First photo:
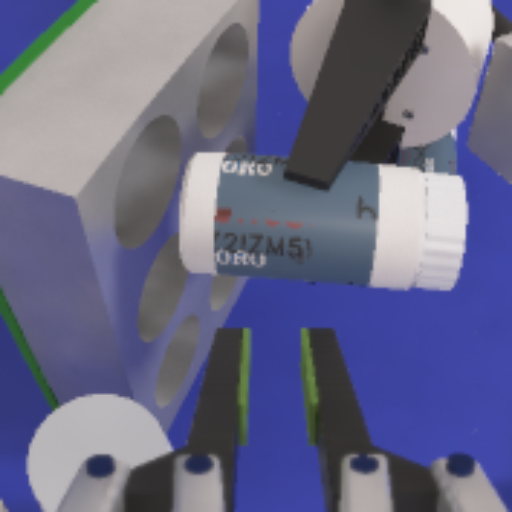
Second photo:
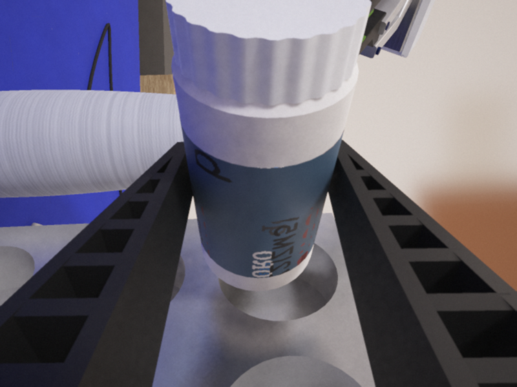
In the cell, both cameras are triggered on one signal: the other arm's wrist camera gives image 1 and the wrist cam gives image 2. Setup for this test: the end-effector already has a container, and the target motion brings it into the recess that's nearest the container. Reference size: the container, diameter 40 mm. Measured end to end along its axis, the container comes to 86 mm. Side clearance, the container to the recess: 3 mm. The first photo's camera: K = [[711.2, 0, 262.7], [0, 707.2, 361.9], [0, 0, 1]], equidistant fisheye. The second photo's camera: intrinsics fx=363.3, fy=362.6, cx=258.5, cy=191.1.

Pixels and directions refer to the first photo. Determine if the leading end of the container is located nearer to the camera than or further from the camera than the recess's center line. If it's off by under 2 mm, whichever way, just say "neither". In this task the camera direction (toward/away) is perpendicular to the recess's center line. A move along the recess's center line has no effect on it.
Further
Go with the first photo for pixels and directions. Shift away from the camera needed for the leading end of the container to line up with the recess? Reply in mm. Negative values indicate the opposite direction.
-5.6
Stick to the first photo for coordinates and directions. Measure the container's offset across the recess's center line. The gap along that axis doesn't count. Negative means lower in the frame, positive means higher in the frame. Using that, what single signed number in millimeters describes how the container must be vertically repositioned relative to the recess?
+5.3 mm
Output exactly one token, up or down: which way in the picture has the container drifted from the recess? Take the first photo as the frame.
down
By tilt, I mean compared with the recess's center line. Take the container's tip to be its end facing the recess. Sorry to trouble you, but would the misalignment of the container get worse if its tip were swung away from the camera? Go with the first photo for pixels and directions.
No
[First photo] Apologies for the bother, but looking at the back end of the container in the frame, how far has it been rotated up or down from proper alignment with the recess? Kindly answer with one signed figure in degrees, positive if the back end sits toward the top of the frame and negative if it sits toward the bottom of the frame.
+14°
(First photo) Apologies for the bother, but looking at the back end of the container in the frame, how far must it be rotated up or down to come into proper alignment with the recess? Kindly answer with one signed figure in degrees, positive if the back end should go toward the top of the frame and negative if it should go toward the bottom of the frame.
-14°
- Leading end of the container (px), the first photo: (189, 211)
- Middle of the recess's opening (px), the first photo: (149, 182)
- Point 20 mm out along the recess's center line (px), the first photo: (205, 199)
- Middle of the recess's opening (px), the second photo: (277, 271)
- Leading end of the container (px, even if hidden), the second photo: (257, 242)
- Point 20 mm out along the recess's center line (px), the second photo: (278, 230)
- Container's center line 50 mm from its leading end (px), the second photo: (261, 138)
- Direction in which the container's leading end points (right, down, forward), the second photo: [-0.03, 0.65, 0.76]
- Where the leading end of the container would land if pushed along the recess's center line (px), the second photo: (257, 270)
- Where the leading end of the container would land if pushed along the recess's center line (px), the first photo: (151, 199)
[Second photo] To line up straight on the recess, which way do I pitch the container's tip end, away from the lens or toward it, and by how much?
Toward the lens, 16°
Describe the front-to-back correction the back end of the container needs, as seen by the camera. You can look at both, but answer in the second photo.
Leaning away from the camera
